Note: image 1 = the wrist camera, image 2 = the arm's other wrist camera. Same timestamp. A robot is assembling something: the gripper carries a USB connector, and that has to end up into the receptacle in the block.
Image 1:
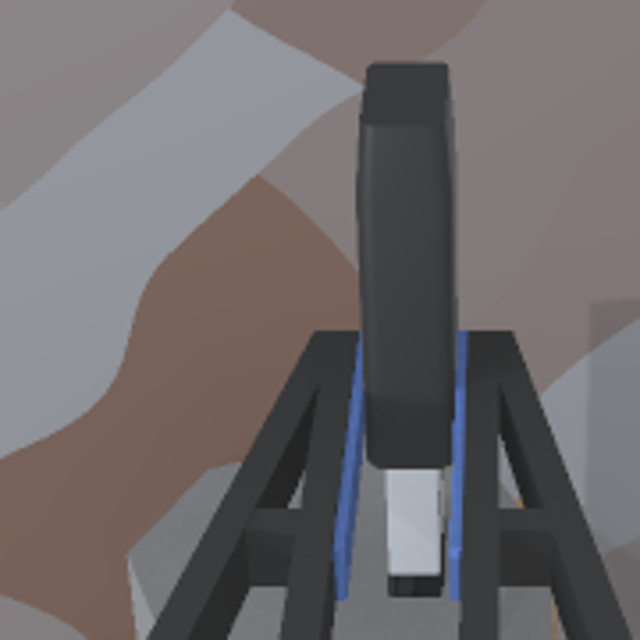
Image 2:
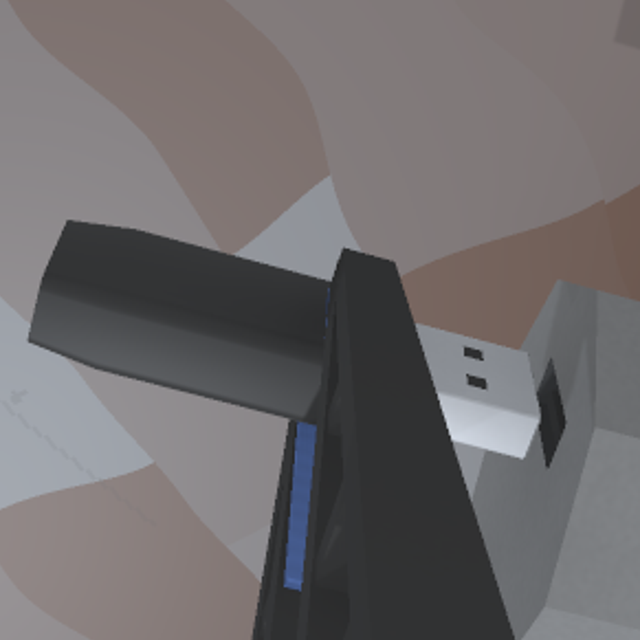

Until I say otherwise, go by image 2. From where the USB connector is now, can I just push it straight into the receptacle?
Yes. It's lined up and straight, so push it straight in.
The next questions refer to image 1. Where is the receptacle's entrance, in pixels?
(417, 555)
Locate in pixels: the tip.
(417, 536)
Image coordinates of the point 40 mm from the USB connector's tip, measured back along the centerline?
(406, 133)
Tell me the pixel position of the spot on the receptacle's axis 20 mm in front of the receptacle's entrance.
(412, 368)
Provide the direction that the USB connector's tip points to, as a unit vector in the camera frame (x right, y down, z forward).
[0.00, 0.86, 0.51]
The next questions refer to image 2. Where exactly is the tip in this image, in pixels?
(527, 405)
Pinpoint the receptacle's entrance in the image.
(549, 411)
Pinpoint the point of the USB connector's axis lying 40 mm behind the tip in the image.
(88, 289)
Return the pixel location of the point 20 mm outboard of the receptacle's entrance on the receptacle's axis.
(334, 355)
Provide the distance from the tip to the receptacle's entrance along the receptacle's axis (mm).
2 mm
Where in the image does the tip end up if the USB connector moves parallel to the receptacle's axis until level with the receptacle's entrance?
(549, 410)
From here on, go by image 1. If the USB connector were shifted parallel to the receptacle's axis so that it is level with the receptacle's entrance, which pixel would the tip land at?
(417, 554)
